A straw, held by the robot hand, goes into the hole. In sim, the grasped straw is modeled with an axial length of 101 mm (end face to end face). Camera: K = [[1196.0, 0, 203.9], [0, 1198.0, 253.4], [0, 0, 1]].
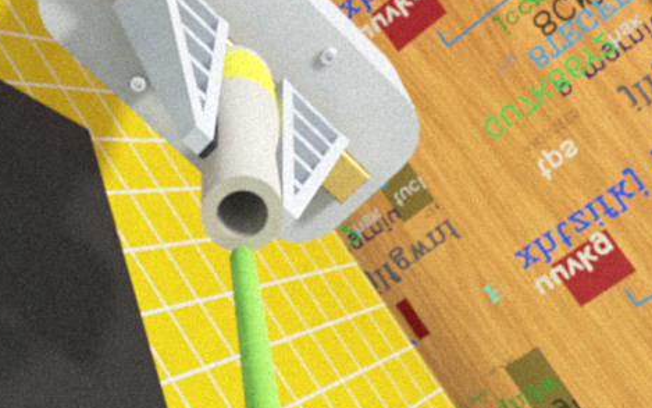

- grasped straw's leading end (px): (241, 258)
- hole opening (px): (242, 214)
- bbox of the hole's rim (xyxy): [216, 190, 268, 238]
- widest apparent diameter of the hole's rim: 52 px
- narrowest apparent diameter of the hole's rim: 48 px
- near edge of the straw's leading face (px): (240, 246)
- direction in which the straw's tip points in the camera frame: [-0.01, -0.29, 0.96]
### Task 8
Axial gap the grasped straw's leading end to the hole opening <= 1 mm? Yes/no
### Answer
yes
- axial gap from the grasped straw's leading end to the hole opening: 0.0005 m
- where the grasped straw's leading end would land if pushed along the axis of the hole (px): (241, 257)
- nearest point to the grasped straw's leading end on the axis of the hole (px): (242, 215)
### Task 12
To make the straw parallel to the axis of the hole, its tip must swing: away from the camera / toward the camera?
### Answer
toward
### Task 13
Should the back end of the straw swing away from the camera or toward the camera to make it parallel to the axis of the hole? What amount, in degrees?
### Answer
8° away
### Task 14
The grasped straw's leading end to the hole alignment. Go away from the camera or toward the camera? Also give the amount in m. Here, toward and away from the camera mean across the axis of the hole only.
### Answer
0.0098 m toward
